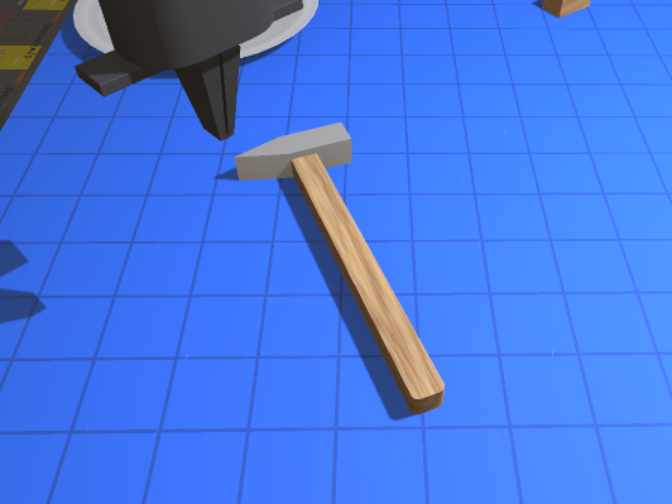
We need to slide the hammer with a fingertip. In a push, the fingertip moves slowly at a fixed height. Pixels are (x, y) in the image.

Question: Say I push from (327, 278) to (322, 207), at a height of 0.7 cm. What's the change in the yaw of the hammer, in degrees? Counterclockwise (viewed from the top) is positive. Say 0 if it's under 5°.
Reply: 13
